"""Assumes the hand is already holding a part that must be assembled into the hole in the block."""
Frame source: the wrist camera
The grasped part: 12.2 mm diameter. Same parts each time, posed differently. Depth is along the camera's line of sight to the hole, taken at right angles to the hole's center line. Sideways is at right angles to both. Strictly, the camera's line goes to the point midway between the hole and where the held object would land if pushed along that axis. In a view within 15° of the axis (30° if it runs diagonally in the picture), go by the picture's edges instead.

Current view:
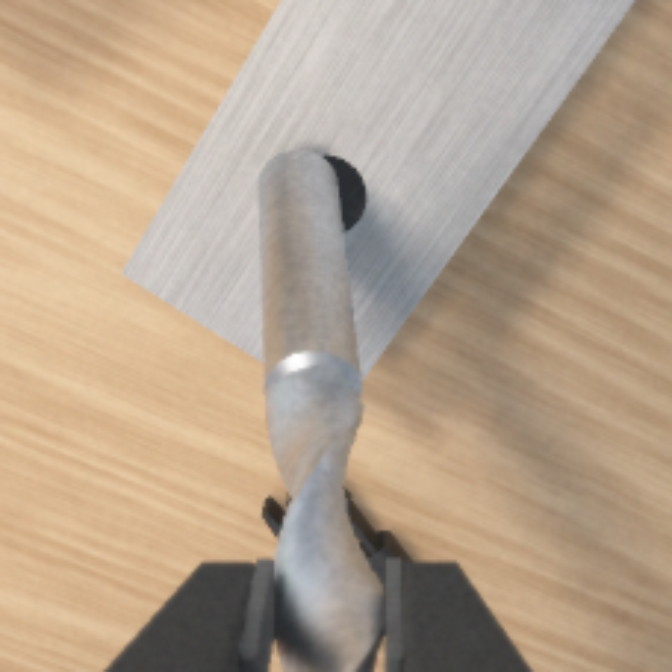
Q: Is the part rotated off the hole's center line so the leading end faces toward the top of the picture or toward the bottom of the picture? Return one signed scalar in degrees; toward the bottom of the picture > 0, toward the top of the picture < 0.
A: -20

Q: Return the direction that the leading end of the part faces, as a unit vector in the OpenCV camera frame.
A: [-0.09, -0.73, 0.68]

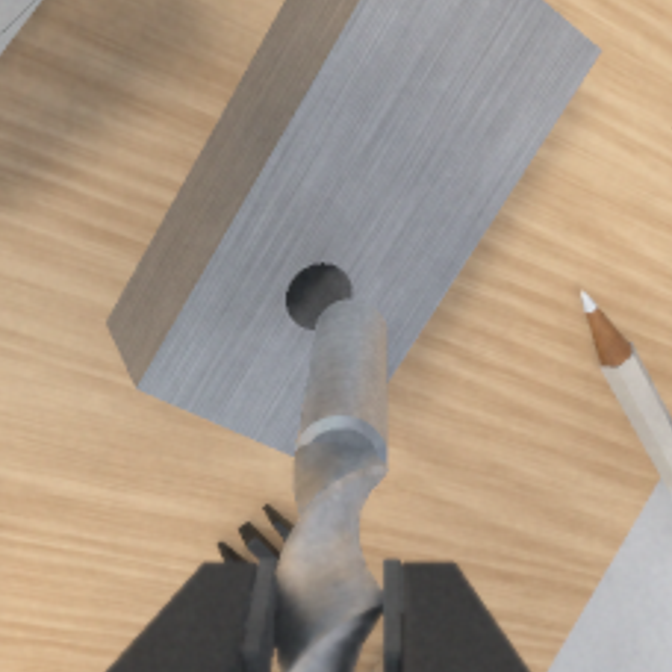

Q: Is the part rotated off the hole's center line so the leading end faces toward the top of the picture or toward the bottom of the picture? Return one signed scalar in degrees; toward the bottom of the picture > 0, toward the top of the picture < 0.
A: +4

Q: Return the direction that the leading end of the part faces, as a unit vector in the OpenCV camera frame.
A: [0.00, -0.48, 0.88]

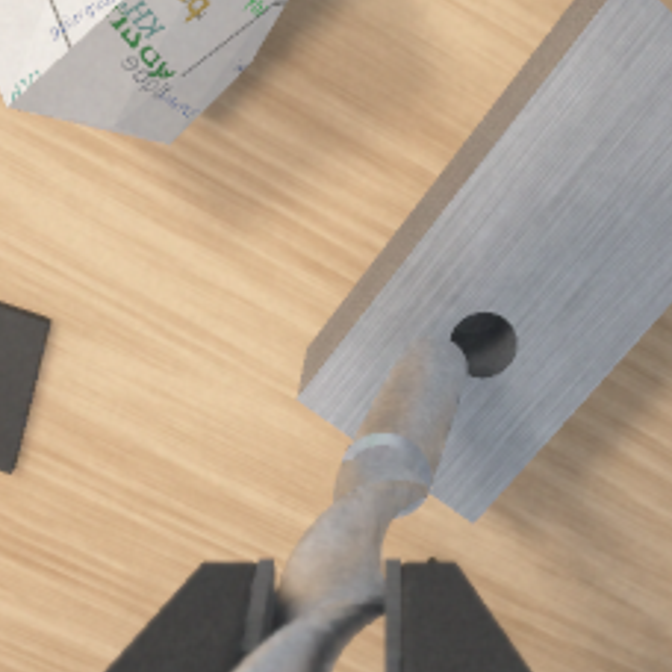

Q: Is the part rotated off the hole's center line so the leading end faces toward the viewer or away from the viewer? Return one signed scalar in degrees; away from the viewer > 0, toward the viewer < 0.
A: +4

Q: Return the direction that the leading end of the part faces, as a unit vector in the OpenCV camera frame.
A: [0.16, -0.40, 0.90]

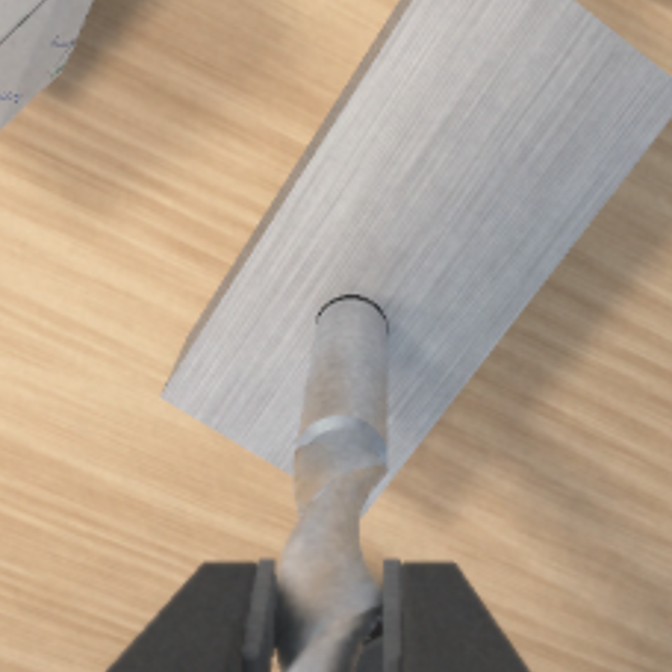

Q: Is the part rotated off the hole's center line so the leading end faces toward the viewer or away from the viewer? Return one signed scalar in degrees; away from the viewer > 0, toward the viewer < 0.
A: 0

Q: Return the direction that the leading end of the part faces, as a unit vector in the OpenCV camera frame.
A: [0.00, -0.48, 0.88]

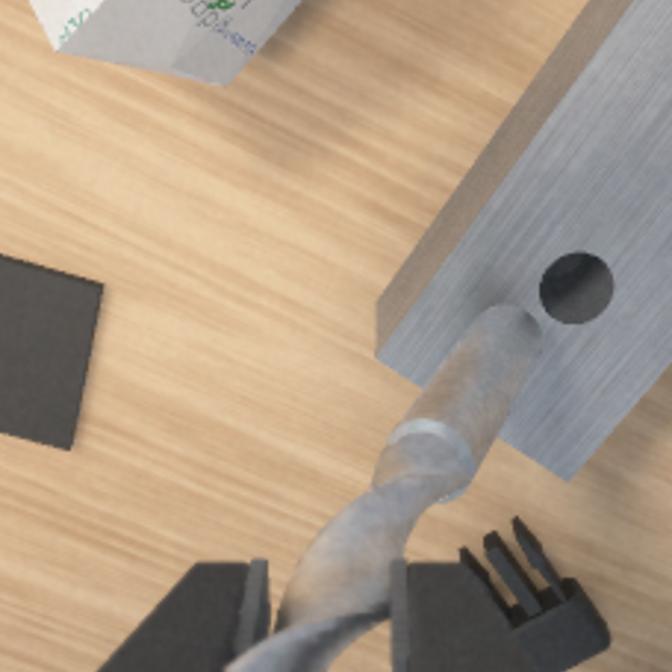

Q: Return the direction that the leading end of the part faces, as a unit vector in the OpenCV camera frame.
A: [0.31, -0.46, 0.84]

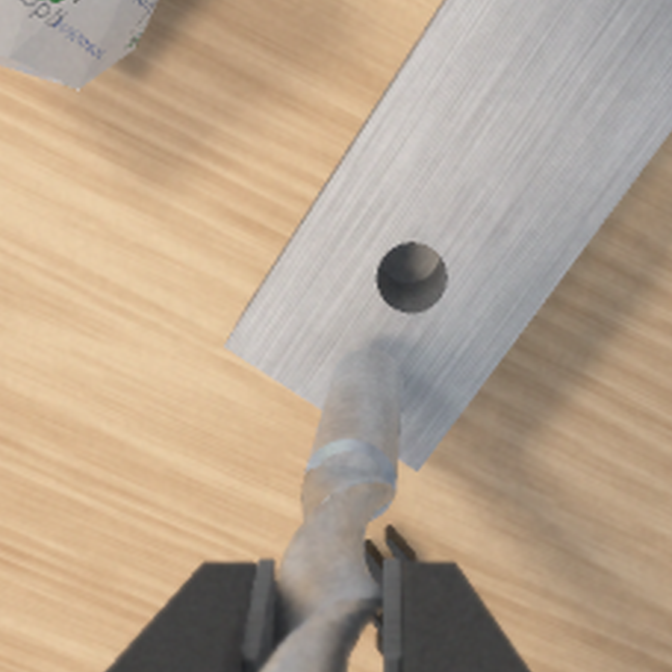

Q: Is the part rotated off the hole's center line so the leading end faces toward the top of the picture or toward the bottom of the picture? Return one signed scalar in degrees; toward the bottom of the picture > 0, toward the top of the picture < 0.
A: 0

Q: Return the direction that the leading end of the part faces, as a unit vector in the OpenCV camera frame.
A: [0.03, -0.38, 0.93]

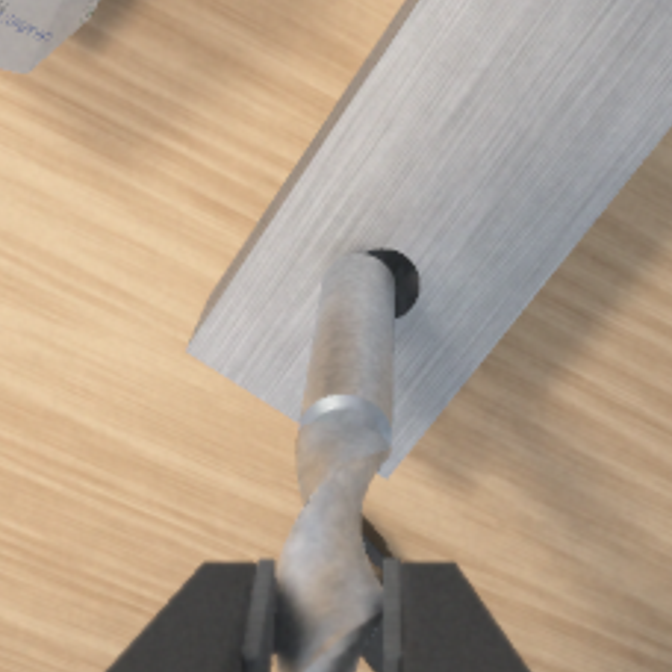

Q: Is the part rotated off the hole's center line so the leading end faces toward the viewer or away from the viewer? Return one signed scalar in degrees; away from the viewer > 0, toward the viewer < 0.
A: -6

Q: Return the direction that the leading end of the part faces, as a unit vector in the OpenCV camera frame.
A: [0.02, -0.56, 0.83]
